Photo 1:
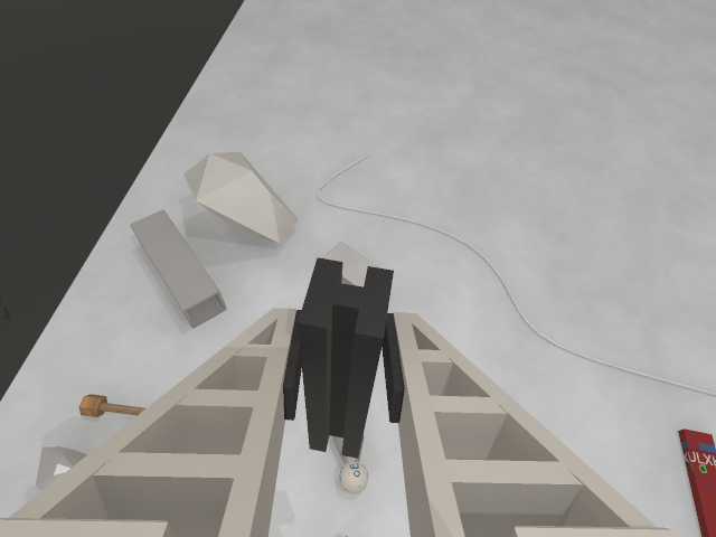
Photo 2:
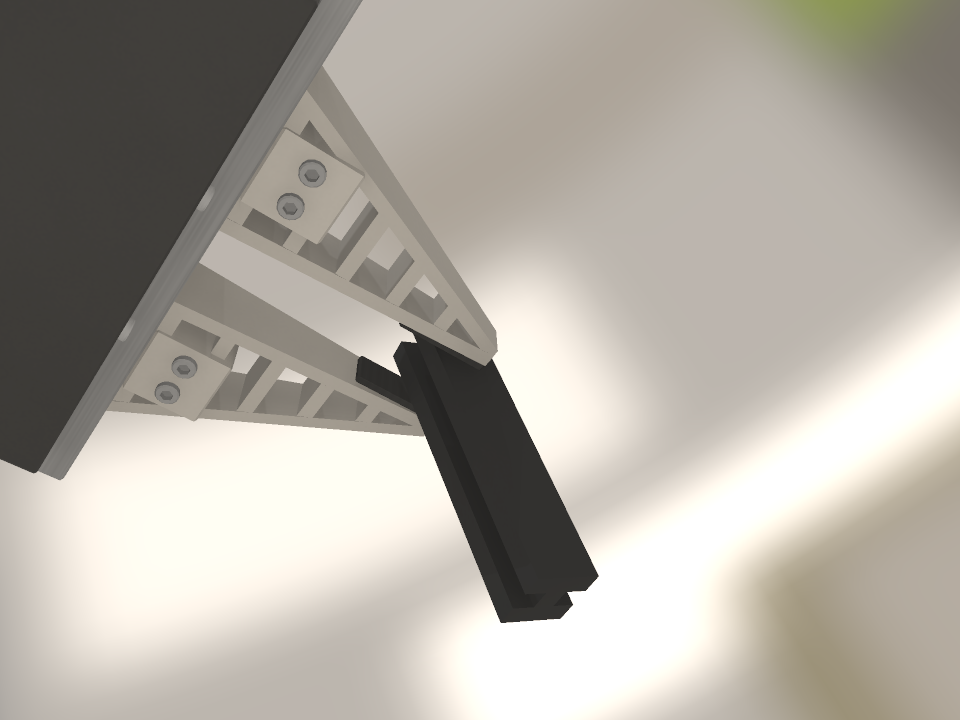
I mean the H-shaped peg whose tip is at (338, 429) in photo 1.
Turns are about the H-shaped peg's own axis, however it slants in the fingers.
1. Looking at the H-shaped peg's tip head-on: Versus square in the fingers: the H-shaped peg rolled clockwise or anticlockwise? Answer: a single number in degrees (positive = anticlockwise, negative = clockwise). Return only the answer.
+9
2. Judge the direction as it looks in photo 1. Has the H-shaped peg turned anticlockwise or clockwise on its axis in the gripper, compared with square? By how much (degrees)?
clockwise, 9°
